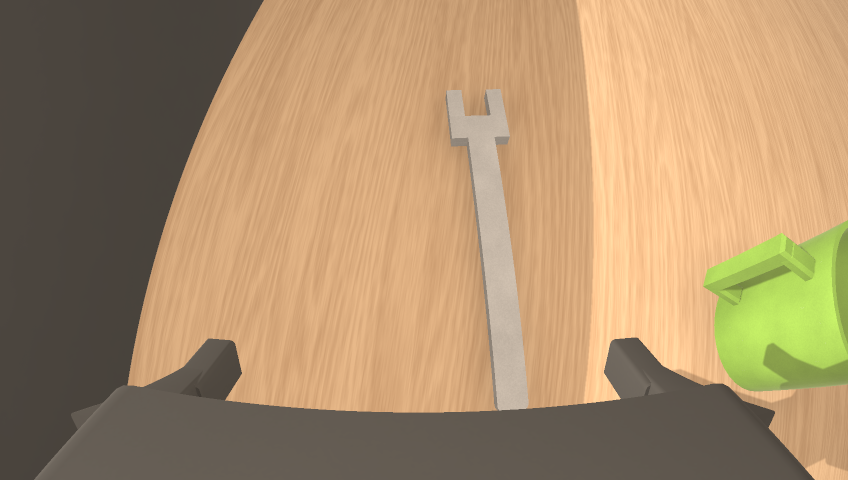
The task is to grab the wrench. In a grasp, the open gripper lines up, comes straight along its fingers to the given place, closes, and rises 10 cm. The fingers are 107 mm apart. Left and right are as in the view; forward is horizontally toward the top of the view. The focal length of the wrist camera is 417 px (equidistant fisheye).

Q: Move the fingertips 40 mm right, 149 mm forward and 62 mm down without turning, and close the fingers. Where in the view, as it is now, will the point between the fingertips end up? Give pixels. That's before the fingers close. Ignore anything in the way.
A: [495, 82]

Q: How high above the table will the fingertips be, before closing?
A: 51 mm

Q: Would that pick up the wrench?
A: No.

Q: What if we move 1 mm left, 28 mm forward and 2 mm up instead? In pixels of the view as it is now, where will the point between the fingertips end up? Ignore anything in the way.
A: [420, 266]

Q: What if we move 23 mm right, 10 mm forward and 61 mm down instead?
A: [476, 344]
